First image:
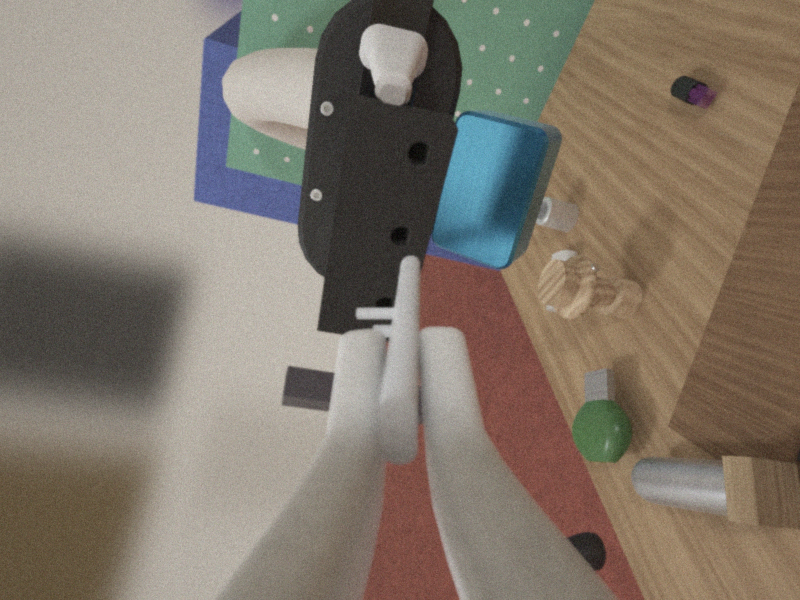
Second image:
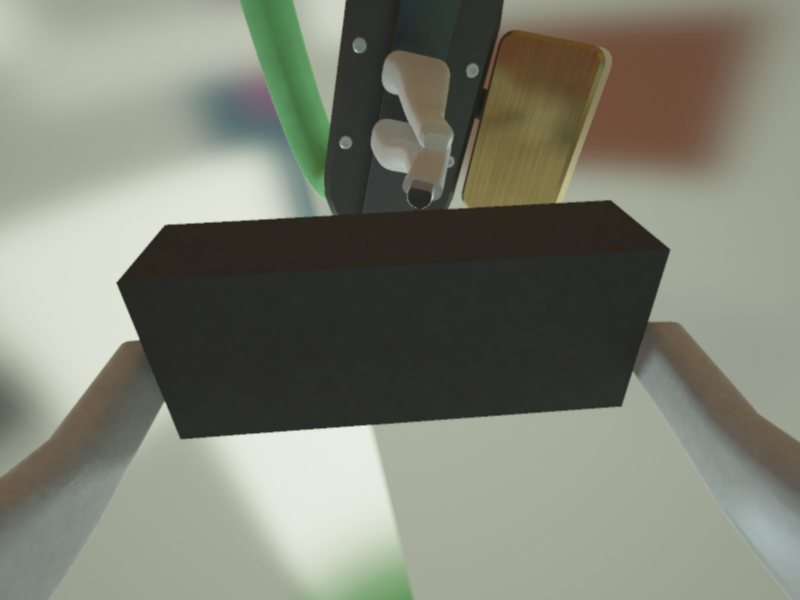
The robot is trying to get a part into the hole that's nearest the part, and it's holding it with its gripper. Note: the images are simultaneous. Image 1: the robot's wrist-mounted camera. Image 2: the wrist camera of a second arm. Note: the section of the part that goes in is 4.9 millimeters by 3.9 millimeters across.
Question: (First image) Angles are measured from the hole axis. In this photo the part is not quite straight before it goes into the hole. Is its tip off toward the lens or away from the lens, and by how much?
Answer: Away from the lens, 12°
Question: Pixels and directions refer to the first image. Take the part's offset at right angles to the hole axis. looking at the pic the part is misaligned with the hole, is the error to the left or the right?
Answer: to the right
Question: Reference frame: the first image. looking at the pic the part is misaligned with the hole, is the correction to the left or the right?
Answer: to the left
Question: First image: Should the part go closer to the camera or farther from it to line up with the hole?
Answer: Farther
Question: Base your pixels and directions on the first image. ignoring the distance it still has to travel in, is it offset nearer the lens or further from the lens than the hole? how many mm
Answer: nearer the lens, 3.1 mm
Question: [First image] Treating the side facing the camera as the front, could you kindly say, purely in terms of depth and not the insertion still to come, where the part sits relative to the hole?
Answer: In front of it
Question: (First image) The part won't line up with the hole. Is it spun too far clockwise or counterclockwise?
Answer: It's spun 13° too far counterclockwise.
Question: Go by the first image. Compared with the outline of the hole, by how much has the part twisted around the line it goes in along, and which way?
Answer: Anticlockwise, 13°.
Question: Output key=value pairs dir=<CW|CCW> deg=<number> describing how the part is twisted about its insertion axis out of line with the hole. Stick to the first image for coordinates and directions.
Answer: dir=CCW deg=13
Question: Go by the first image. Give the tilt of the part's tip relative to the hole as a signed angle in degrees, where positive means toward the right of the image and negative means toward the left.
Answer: +3°
